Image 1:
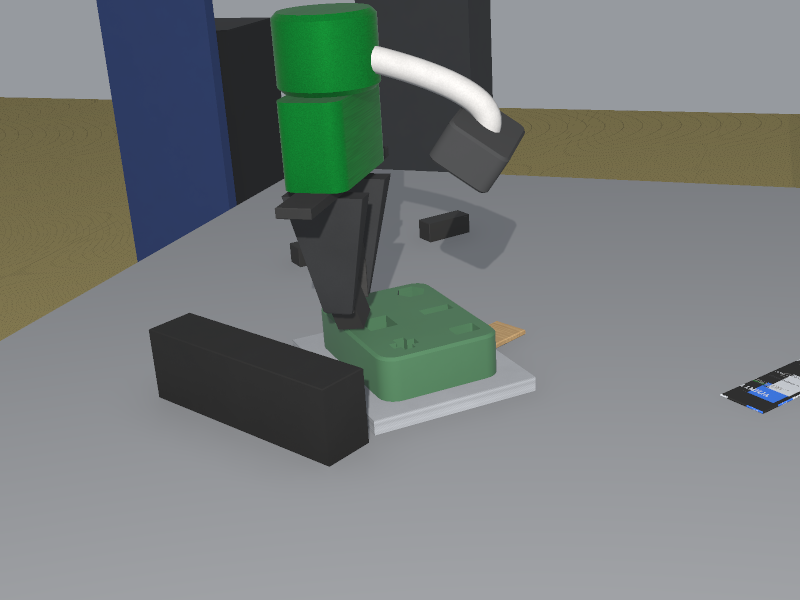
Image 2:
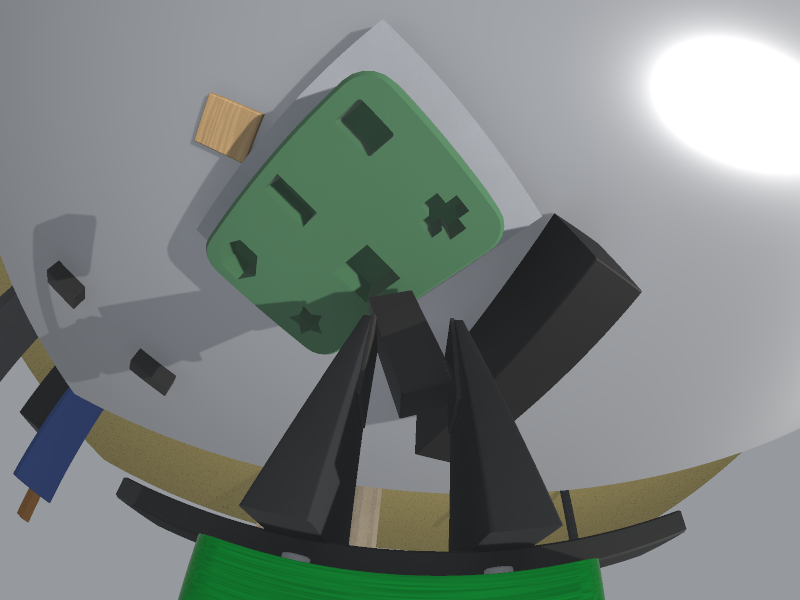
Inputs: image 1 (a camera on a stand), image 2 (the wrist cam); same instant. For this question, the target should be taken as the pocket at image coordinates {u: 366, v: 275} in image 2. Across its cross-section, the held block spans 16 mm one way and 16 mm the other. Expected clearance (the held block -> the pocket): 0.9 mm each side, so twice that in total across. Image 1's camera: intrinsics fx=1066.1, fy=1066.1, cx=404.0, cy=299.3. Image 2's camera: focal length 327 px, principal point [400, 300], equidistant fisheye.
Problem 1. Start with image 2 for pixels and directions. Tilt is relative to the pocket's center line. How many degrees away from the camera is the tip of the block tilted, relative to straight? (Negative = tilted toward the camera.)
-3°
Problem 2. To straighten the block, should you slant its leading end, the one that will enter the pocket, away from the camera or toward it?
away
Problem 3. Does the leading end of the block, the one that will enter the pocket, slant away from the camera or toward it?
toward
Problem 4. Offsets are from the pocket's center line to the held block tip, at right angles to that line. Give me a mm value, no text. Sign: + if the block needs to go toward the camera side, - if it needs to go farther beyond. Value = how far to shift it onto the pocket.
9.4
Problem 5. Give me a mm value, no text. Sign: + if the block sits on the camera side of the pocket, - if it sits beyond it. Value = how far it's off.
-9.4
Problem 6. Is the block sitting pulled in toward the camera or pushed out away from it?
Pushed out away from the camera, 9.4 mm.
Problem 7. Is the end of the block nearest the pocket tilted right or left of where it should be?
left
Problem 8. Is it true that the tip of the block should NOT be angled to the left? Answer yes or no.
yes
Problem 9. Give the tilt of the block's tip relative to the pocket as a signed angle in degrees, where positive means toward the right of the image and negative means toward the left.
-22°
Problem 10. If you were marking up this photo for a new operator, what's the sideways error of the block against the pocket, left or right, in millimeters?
Right, 11.0 mm
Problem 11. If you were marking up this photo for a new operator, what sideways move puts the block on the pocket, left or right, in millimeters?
Left, 11.0 mm
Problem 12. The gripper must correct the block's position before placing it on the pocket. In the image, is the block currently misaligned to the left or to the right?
To the right
